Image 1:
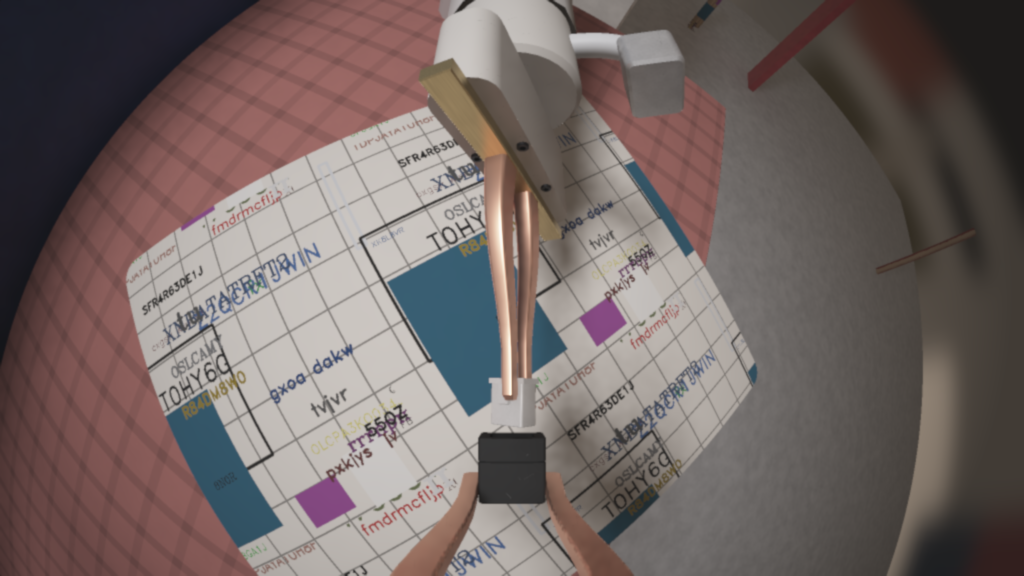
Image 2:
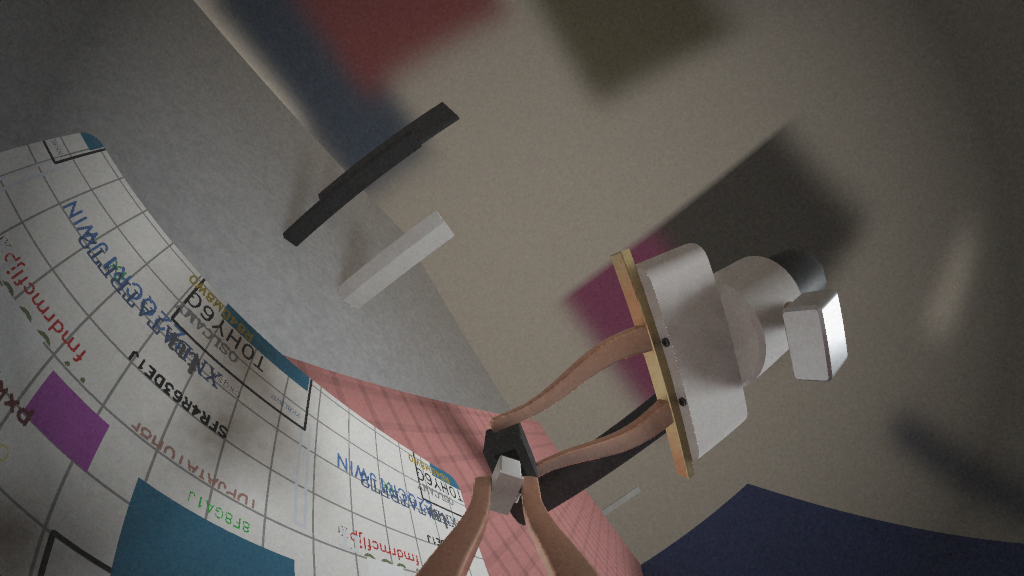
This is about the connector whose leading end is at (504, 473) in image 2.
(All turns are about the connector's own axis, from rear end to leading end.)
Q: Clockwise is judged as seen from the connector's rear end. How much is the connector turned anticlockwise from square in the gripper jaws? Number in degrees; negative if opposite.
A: -20.4
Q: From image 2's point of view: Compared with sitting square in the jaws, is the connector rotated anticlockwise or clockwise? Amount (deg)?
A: Clockwise, 20.4°
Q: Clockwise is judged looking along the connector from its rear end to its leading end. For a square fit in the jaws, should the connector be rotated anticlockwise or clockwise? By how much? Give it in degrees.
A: Anticlockwise, 20.4°
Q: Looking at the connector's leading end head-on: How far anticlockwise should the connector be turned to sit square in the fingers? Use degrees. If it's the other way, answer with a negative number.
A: -20.4
